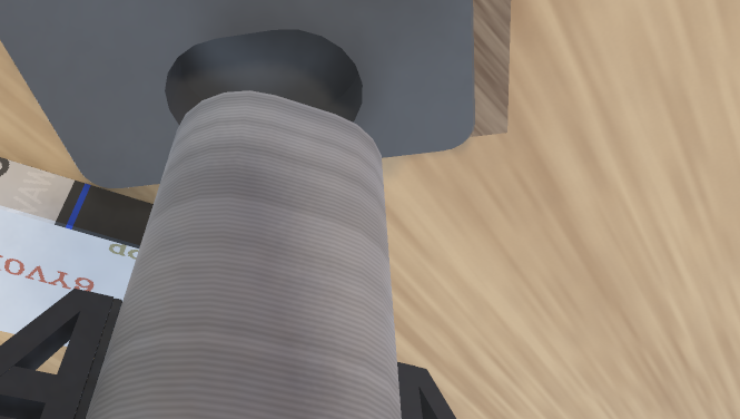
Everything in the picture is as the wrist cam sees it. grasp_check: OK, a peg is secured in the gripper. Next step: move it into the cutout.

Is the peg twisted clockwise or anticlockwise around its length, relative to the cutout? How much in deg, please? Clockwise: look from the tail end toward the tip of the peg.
31° clockwise
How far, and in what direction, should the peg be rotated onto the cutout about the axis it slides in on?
31 degrees counterclockwise
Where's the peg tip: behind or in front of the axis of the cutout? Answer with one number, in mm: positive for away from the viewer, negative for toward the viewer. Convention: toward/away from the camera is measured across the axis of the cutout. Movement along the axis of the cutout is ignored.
+4
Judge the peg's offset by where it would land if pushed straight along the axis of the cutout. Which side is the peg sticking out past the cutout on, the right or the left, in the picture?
right
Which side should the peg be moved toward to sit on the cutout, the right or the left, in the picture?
left
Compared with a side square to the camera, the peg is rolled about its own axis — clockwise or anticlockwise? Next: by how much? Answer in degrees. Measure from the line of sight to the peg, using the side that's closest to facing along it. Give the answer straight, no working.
14° clockwise
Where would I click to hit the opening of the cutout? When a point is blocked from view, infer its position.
(263, 97)
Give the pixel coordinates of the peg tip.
(279, 161)
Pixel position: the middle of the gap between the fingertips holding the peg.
(255, 341)
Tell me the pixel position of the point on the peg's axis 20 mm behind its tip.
(268, 260)
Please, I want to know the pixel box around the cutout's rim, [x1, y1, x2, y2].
[166, 29, 362, 154]
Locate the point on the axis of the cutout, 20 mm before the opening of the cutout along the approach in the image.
(250, 178)
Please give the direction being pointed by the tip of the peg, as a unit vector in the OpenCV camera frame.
[0.03, -0.66, 0.75]
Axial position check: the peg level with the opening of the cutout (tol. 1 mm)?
no
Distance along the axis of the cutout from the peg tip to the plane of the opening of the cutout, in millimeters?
12 mm
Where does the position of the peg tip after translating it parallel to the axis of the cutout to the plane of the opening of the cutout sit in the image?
(284, 116)
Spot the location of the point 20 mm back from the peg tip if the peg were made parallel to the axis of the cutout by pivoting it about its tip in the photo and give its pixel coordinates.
(268, 260)
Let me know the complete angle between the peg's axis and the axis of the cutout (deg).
0
